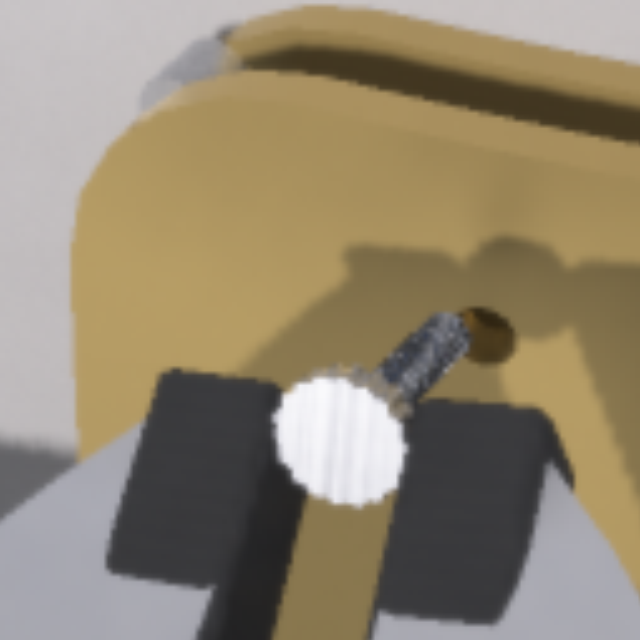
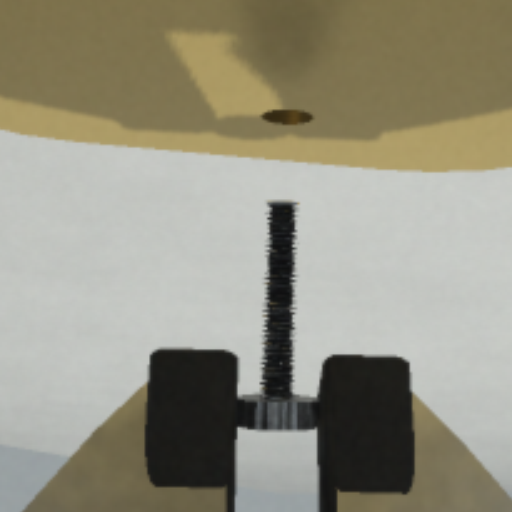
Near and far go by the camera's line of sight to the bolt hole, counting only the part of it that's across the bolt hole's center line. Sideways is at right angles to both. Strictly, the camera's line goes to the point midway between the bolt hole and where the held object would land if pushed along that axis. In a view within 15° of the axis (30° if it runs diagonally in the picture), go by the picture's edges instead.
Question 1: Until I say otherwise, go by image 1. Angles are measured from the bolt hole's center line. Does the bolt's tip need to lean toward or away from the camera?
It needs to lean toward the camera.
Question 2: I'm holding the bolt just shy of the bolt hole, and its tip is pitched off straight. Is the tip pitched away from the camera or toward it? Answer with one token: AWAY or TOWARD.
AWAY
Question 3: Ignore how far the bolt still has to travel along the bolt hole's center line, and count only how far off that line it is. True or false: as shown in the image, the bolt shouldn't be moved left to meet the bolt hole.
True
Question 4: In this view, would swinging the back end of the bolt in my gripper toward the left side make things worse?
Yes
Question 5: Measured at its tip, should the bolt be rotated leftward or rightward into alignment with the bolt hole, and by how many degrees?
Leftward, 6.7°
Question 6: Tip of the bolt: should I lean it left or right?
Left.
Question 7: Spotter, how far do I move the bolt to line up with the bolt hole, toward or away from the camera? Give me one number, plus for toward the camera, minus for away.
-3.4 mm
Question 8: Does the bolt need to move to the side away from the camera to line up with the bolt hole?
Yes
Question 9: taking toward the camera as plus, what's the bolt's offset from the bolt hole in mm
+3.4 mm
